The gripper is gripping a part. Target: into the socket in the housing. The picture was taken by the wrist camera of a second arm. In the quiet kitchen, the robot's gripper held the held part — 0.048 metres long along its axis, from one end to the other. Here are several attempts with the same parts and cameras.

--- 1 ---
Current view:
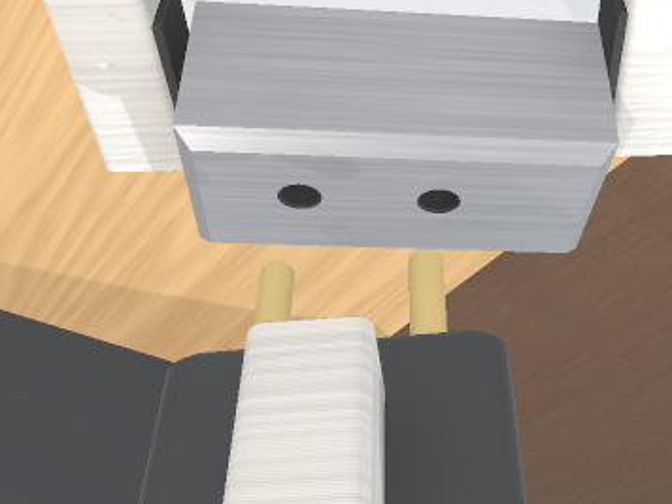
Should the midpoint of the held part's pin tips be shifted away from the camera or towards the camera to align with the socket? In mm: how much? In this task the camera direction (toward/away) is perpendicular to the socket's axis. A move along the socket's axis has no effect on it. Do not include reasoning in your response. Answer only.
2 mm away
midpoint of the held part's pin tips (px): (351, 263)

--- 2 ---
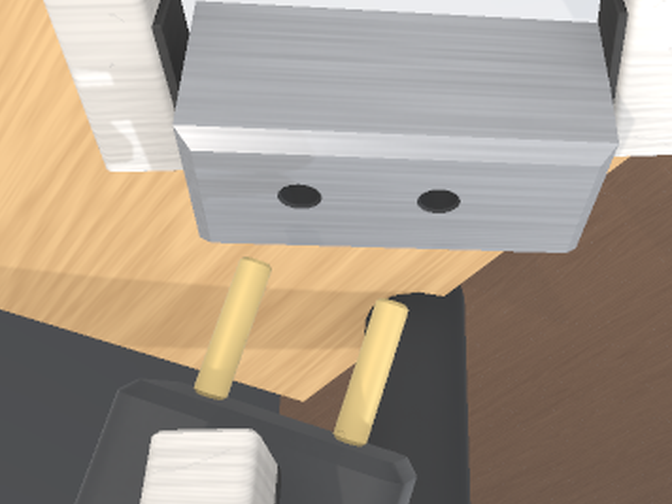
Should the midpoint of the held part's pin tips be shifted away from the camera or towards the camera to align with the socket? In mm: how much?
1 mm towards
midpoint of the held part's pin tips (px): (324, 280)

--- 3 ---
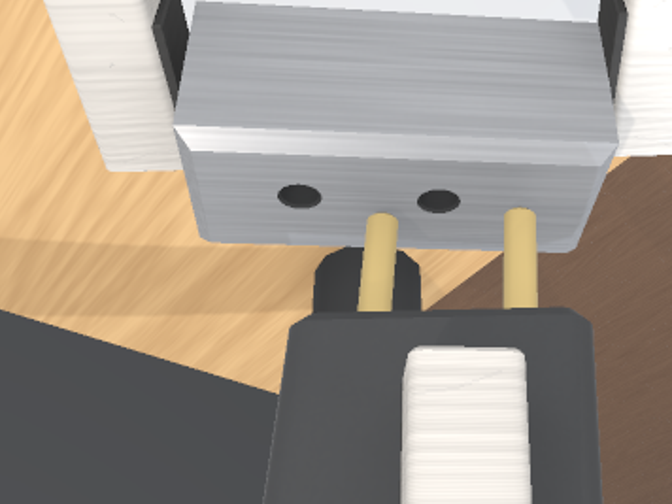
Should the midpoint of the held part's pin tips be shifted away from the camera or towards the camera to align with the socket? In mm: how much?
1 mm towards
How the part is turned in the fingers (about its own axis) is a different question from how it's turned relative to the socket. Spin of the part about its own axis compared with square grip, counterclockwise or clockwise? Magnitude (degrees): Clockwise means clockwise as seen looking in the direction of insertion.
13° counterclockwise
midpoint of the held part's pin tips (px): (450, 216)

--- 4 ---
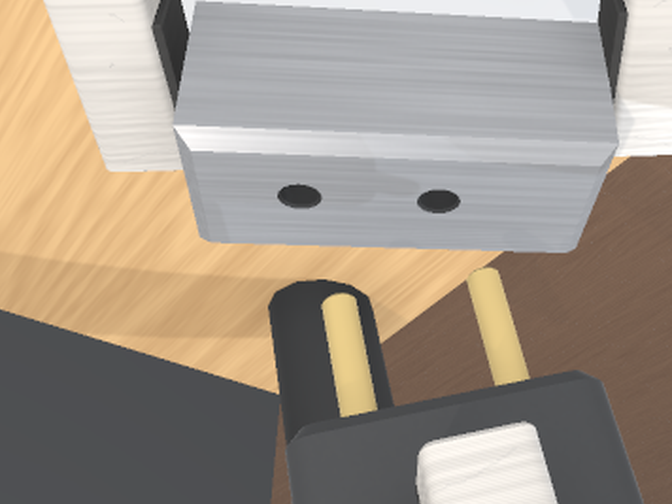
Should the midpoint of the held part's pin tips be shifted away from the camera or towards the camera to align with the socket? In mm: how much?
0 mm
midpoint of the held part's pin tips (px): (410, 286)

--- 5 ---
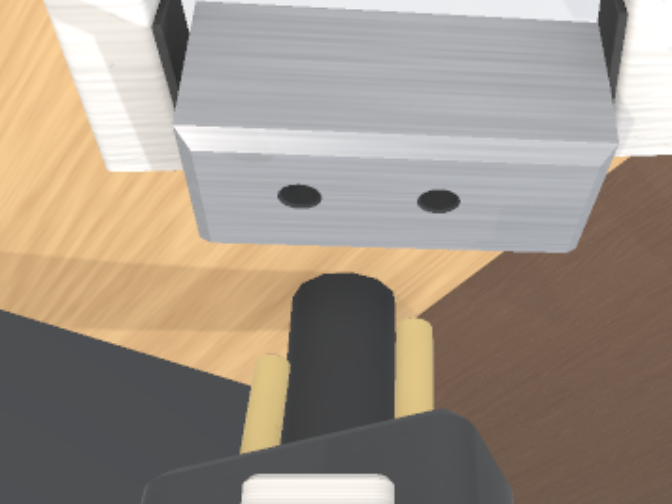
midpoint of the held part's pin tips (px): (342, 344)

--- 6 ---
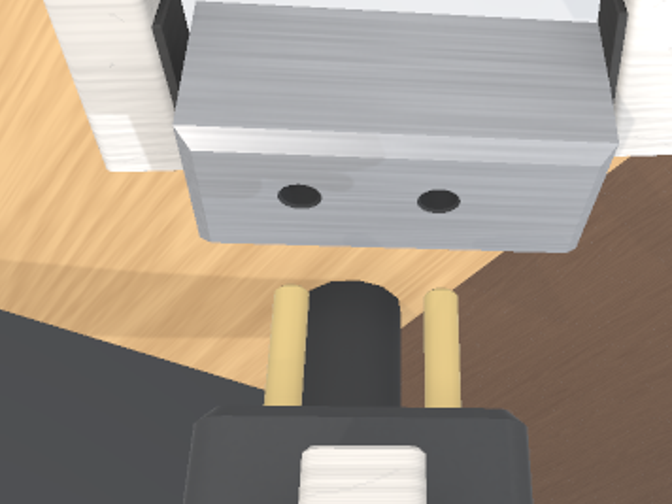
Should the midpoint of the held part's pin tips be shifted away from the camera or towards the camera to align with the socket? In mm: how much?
0 mm
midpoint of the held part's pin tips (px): (366, 292)
